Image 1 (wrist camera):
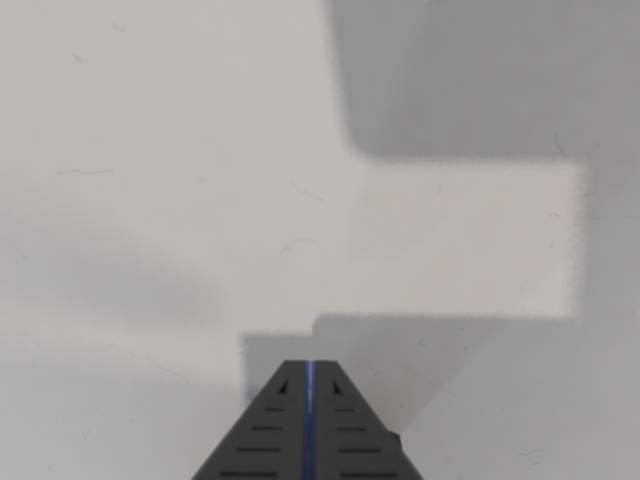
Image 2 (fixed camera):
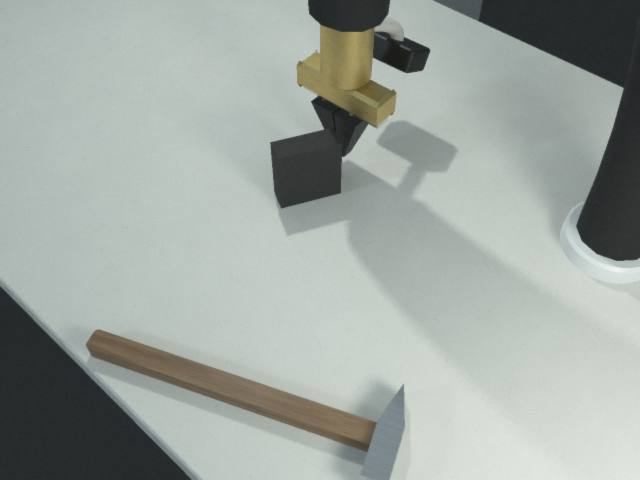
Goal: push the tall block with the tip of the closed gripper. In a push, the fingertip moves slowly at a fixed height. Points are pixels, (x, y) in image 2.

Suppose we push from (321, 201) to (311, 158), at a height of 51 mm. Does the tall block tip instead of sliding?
Yes

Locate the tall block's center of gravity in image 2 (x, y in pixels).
(306, 168)
